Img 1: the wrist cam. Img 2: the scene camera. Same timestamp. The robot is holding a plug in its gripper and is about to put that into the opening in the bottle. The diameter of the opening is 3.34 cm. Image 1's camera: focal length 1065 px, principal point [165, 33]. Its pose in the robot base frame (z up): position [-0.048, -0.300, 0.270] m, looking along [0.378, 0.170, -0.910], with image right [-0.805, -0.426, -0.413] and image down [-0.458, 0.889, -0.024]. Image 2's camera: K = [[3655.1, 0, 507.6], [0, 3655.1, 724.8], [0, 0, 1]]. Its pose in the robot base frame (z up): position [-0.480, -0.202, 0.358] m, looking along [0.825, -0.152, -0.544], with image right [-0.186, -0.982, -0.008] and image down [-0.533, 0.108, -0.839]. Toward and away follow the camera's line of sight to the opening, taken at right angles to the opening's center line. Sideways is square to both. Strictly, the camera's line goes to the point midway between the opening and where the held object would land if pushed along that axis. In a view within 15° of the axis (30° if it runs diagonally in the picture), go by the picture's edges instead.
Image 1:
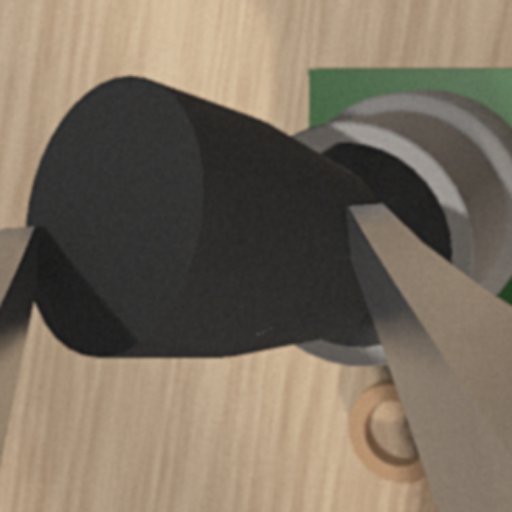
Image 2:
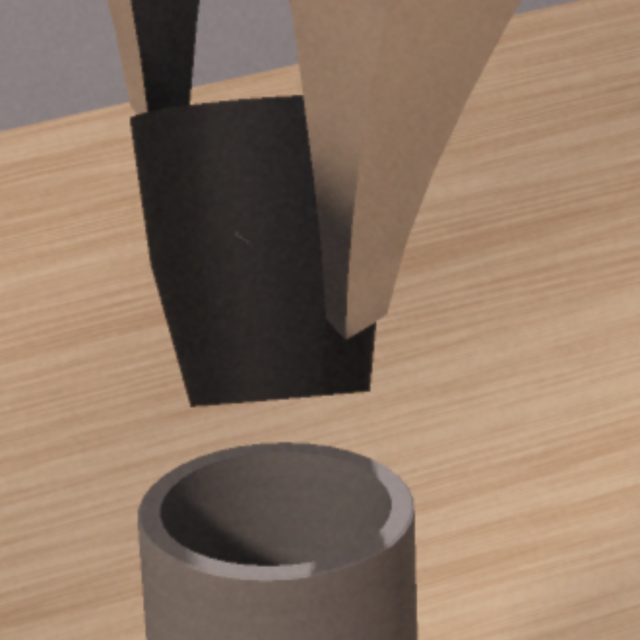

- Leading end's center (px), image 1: [318, 250]
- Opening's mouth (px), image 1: [348, 244]
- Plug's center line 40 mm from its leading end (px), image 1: [111, 212]
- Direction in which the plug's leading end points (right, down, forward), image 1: [0.74, 0.25, 0.63]
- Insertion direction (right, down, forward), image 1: [0.41, 0.02, 0.91]
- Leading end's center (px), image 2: [280, 399]
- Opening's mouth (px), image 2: [276, 507]
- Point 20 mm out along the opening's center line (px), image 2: [270, 384]
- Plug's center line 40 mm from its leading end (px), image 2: [254, 115]
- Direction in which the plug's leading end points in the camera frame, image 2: [0.09, 0.99, 0.09]
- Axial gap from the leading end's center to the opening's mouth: 17.0 mm
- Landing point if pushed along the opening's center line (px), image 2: [285, 503]
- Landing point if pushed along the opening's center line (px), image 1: [347, 233]
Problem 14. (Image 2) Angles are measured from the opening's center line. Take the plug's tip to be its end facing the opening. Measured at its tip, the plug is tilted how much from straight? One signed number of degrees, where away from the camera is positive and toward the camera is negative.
-28°
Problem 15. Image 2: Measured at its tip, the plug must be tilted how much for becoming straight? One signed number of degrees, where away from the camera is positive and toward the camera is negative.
+28°
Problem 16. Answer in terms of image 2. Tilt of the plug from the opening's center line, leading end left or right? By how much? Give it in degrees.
Right, 2°
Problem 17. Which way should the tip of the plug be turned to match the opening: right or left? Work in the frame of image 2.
Left
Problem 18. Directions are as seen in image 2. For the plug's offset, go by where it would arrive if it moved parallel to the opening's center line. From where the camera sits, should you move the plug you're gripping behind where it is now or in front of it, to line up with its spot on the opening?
In front
